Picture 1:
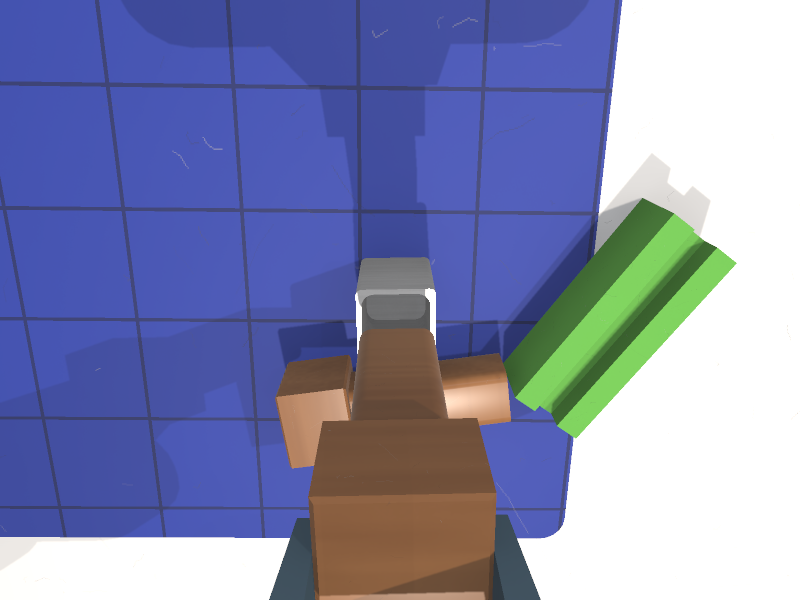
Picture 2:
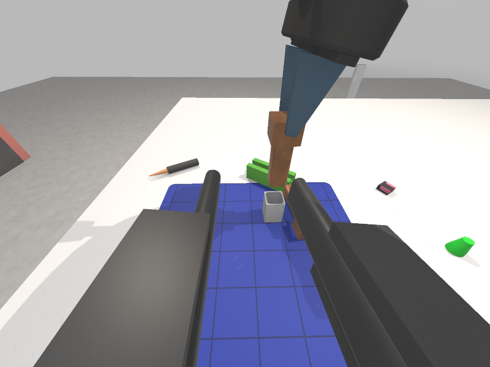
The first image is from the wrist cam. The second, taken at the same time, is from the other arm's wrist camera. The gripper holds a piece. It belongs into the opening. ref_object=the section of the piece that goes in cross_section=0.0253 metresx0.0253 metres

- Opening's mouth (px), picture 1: [396, 326]
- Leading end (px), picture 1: [397, 363]
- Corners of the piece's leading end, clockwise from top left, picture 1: [358, 329], [434, 328], [434, 396], [361, 397]
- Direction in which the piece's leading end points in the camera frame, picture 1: [-0.02, -0.32, 0.95]
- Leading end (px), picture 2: [276, 181]
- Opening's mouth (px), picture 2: [274, 197]
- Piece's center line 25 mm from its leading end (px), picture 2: [278, 167]
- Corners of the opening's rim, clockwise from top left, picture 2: [265, 192], [281, 191], [284, 203], [267, 204]
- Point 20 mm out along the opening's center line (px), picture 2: [275, 188]
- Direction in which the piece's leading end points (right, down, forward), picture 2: [0.00, 0.75, 0.66]
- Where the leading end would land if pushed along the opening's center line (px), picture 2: [274, 197]
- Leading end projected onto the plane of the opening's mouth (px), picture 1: [396, 325]
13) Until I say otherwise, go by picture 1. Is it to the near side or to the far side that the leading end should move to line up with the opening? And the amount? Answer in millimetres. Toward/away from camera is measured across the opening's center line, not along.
1 mm to the far side
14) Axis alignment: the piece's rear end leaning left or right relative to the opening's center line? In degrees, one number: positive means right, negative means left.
0
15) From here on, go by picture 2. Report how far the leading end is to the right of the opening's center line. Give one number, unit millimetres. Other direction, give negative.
-1
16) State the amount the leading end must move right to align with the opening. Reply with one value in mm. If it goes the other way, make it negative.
1
